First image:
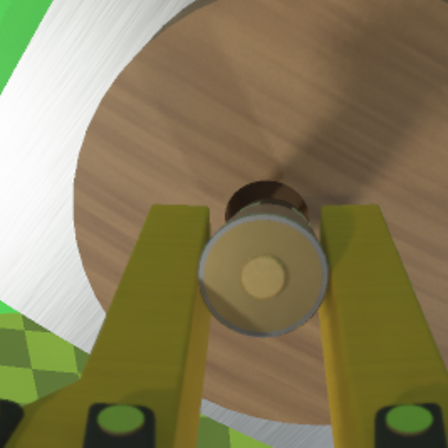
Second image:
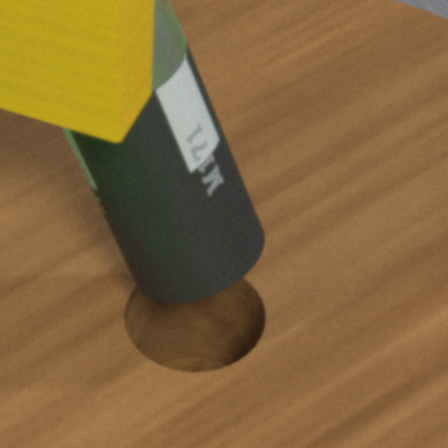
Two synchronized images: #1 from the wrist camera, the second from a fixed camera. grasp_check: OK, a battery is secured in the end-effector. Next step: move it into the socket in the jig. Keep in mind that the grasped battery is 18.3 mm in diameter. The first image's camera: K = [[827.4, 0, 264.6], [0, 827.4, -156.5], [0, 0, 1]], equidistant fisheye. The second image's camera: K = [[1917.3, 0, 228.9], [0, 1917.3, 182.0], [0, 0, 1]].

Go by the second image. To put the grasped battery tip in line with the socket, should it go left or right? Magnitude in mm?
Left, 1 mm
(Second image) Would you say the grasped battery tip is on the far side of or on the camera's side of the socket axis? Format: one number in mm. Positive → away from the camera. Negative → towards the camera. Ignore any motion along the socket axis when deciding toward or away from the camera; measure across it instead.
1
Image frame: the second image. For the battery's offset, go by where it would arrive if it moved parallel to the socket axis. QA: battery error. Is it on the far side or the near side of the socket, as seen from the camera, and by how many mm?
Far side, 1 mm
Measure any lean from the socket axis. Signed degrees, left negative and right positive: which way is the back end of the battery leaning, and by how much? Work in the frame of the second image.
-19°
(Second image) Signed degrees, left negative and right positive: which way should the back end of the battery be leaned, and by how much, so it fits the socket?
+19°
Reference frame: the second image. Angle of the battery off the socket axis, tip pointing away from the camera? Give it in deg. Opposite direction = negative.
-10
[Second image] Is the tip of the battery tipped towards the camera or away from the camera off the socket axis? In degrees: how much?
Towards, 10 degrees
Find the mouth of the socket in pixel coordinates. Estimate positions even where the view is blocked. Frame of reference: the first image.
(266, 218)
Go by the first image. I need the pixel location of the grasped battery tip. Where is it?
(270, 239)
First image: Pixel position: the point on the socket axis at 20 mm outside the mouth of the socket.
(261, 257)
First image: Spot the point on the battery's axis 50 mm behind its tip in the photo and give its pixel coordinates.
(265, 264)
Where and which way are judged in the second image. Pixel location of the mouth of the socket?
(195, 316)
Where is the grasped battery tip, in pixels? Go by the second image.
(200, 257)
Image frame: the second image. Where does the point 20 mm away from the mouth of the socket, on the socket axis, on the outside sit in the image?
(196, 216)
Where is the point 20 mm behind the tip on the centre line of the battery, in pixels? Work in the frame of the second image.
(148, 140)
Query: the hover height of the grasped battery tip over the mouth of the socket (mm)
11 mm
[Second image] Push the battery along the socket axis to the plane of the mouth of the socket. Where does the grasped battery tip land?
(199, 309)
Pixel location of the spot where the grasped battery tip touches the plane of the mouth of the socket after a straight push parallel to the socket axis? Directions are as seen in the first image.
(272, 218)
